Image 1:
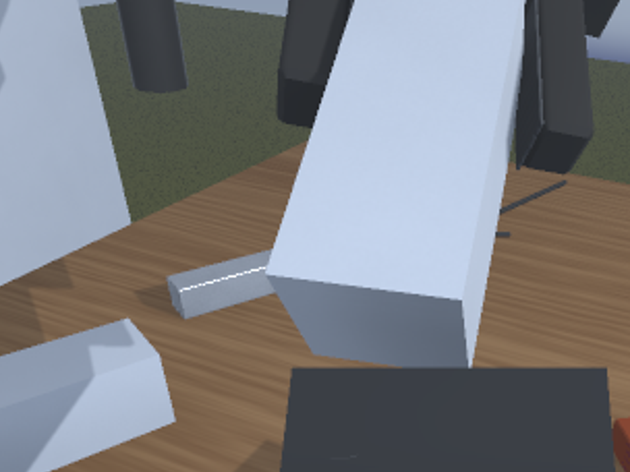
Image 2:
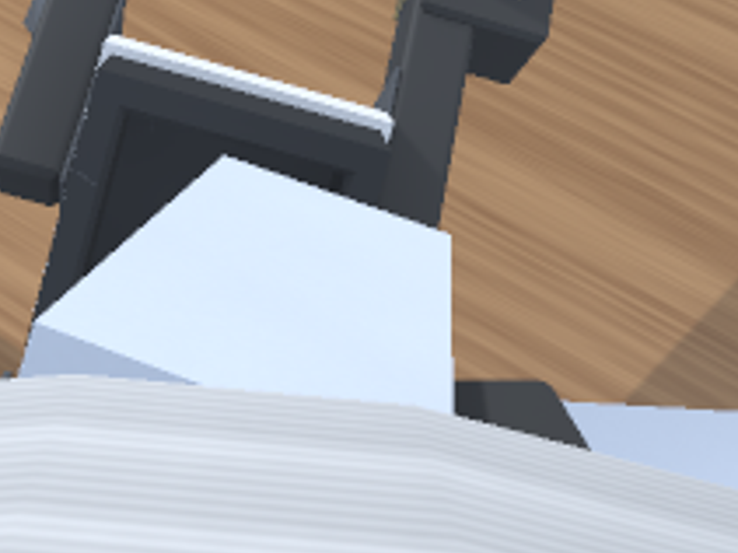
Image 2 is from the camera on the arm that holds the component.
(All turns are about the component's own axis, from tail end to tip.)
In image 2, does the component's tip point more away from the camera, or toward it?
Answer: Away

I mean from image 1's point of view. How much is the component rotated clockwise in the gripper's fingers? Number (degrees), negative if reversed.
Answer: -18

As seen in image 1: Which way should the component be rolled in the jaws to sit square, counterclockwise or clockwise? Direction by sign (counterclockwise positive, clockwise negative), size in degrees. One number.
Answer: -18

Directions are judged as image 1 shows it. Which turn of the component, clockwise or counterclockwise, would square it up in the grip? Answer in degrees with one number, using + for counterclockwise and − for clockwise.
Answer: -18

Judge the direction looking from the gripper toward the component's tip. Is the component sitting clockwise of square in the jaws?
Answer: Yes
